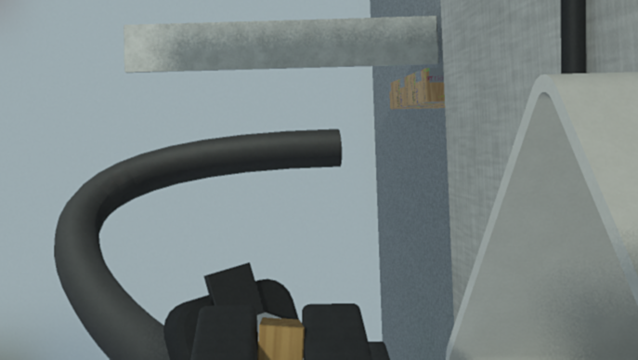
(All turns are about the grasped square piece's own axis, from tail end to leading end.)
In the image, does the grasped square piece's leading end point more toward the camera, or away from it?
Away
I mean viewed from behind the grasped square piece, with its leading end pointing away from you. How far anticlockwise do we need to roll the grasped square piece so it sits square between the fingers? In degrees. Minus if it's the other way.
5
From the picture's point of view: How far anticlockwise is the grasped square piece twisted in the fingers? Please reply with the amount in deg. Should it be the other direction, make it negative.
-5
